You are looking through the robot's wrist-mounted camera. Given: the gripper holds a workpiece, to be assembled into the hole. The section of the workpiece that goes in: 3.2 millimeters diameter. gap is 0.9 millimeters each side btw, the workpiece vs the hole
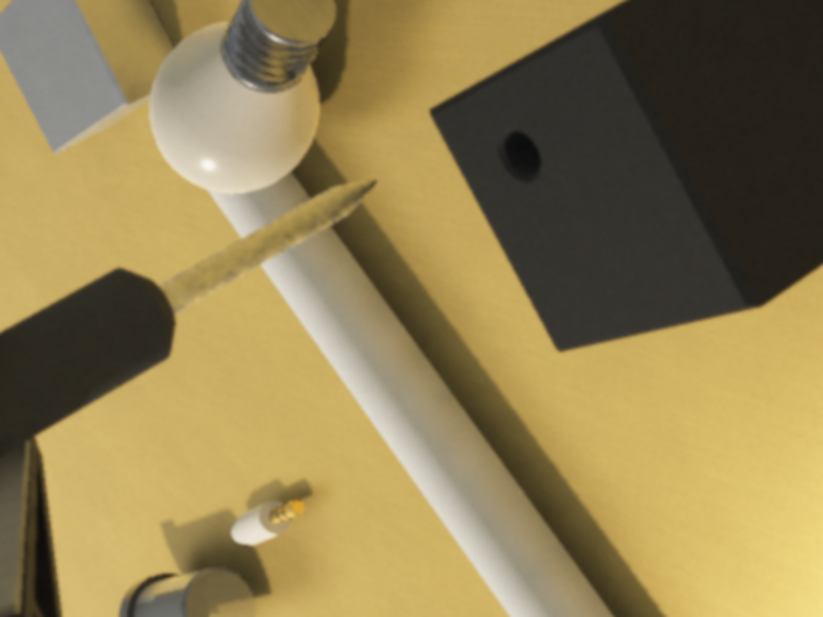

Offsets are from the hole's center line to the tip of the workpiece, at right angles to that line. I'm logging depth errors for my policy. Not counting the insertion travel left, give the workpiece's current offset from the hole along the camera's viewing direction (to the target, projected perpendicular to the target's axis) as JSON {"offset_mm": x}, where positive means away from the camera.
{"offset_mm": 3.5}
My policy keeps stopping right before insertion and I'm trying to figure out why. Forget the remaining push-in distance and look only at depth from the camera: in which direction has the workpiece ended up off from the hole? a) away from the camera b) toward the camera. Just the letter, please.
a
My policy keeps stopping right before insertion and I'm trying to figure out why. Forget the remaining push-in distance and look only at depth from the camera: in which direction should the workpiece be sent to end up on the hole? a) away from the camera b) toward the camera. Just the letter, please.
b
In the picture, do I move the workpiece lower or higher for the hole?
Move it lower in the picture.
